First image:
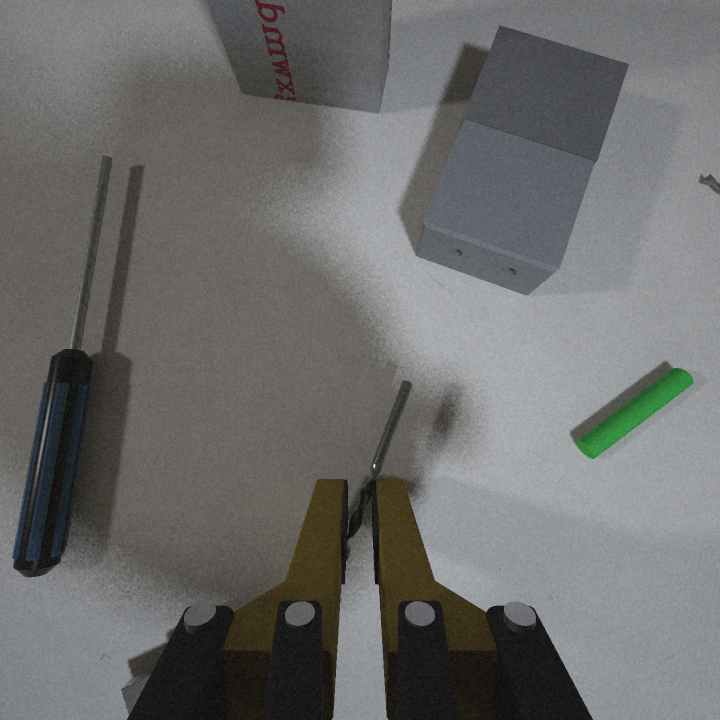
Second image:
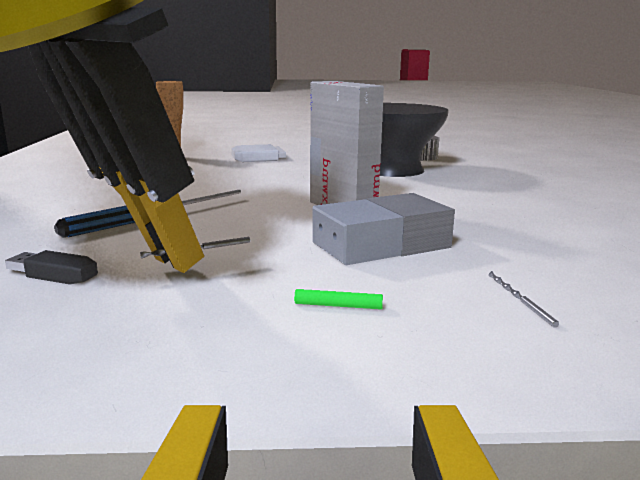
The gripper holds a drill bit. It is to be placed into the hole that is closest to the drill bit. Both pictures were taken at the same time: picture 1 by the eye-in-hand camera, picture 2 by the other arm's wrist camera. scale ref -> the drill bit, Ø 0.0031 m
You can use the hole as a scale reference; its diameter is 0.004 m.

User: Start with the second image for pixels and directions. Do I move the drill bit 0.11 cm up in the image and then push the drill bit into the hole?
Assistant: Yes. It's already straight, so go ahead.

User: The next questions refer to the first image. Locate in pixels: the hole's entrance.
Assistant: x=455, y=252

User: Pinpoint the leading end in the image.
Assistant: x=408, y=381

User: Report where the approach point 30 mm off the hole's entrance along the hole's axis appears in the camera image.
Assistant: x=418, y=349

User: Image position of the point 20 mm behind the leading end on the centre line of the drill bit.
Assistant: x=381, y=452

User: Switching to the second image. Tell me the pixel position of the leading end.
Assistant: x=249, y=239

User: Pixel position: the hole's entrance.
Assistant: x=320, y=227

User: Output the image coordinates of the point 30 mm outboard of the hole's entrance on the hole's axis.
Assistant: x=266, y=234

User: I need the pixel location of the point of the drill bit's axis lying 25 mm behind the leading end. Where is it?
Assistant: x=199, y=246

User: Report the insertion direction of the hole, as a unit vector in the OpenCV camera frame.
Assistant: [0.90, -0.14, 0.42]

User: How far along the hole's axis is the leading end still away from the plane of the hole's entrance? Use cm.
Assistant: 3.91 cm

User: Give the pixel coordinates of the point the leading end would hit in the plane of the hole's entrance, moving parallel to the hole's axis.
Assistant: x=321, y=229

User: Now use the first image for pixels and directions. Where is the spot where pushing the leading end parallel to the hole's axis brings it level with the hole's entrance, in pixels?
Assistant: x=456, y=254

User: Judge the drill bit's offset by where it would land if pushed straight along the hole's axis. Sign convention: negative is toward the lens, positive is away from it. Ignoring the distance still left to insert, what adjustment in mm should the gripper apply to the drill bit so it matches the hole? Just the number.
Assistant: -1.0

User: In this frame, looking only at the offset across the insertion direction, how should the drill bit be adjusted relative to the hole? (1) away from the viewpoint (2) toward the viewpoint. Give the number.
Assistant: 2
